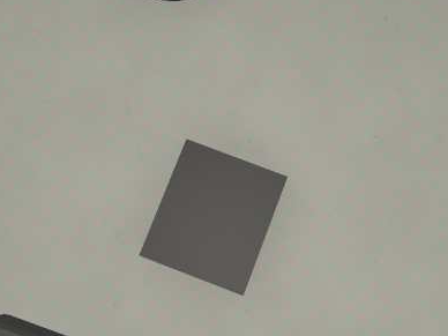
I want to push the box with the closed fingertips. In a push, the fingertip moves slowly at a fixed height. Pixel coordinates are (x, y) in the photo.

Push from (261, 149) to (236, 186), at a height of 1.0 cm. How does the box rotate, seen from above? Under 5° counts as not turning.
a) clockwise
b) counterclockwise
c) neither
c
